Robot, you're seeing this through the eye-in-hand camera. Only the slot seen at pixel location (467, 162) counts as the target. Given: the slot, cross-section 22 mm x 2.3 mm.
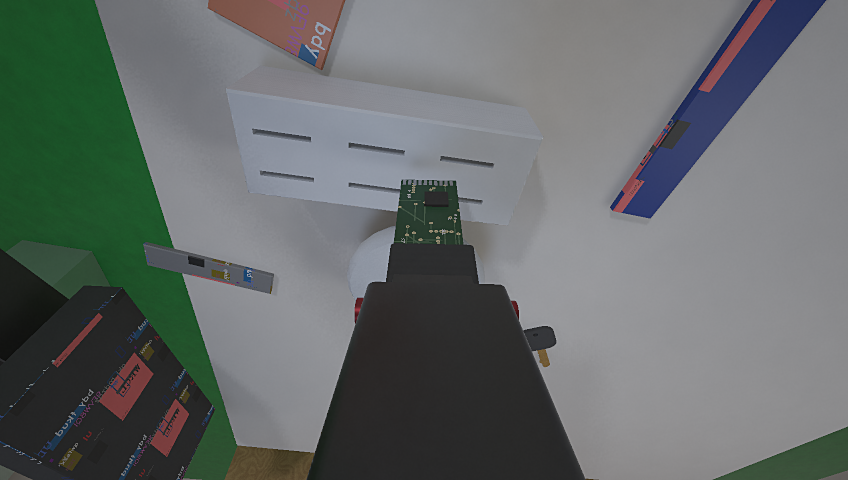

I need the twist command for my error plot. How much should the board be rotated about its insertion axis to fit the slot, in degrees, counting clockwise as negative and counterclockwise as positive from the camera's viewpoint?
-7°
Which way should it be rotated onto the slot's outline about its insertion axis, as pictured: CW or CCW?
CW
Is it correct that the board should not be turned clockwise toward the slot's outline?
No
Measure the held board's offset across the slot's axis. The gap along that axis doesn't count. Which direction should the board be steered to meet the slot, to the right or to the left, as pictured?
It should be steered to the right.
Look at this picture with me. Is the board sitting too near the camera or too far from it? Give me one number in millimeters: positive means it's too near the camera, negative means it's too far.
-2 mm
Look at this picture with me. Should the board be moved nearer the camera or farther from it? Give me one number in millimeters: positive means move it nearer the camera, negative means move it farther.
+2 mm
